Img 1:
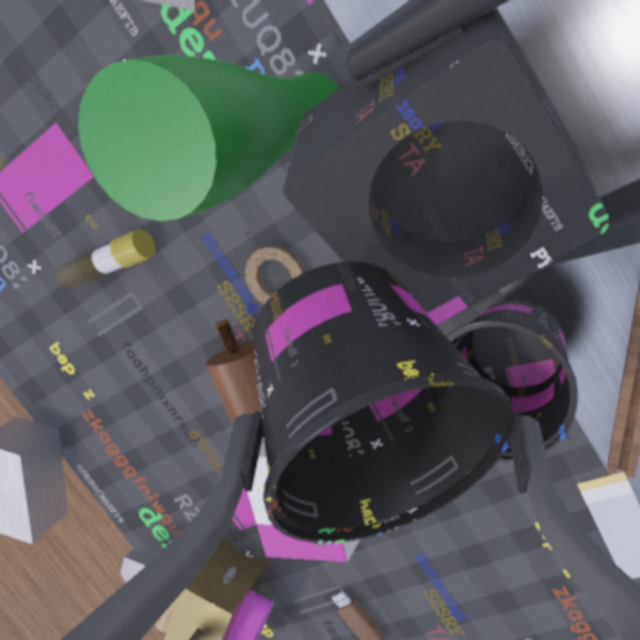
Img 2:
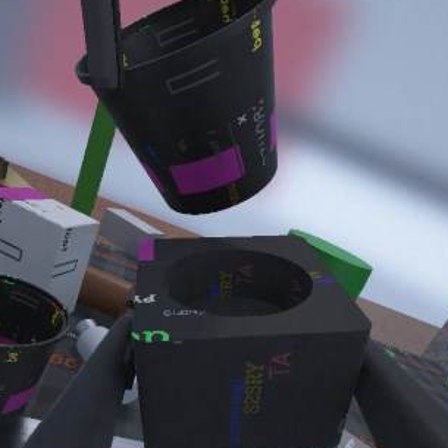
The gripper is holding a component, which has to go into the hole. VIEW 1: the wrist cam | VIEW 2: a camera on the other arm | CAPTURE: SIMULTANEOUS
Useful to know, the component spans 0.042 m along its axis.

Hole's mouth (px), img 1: (456, 205)
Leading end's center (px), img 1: (331, 322)
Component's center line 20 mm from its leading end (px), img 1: (360, 387)
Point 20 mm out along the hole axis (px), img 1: (462, 251)
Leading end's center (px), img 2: (219, 179)
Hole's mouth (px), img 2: (236, 278)
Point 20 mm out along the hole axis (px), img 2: (240, 203)
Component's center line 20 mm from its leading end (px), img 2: (199, 115)
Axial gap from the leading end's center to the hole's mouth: 17 mm
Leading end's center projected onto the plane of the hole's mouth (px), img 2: (218, 231)
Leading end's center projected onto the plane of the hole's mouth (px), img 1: (336, 280)
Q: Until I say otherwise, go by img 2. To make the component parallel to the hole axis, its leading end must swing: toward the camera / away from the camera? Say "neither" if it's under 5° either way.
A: Toward
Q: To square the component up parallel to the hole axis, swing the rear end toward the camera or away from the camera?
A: Away
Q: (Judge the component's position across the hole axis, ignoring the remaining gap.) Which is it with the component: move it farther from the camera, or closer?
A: Move it closer to the camera, 35 mm.
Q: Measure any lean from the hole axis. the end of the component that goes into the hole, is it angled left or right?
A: right
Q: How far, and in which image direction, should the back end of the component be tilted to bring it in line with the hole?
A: 18° to the right
